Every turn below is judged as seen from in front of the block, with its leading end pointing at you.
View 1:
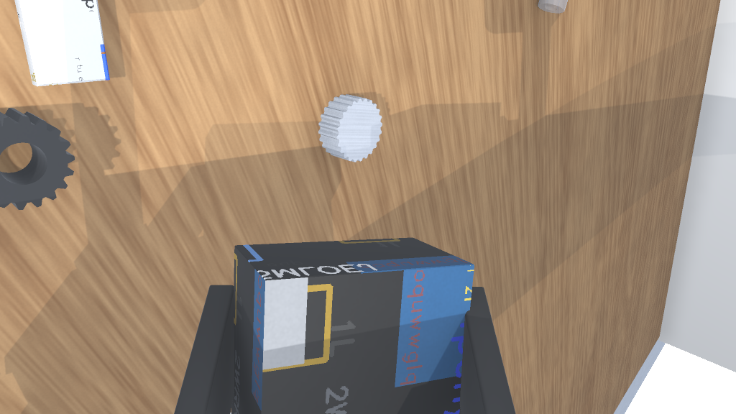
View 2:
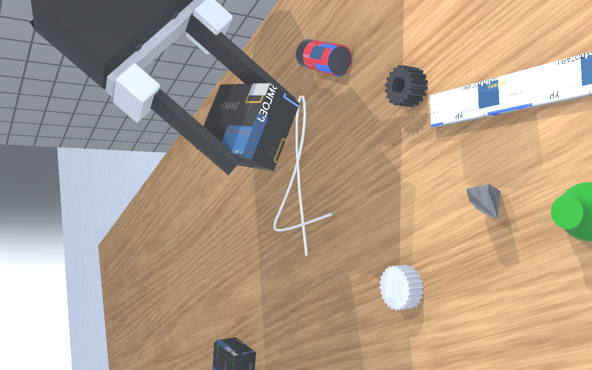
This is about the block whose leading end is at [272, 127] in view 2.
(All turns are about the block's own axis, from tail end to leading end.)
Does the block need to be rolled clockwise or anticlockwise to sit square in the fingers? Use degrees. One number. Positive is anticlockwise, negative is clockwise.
-24
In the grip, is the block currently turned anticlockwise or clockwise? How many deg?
anticlockwise, 24°
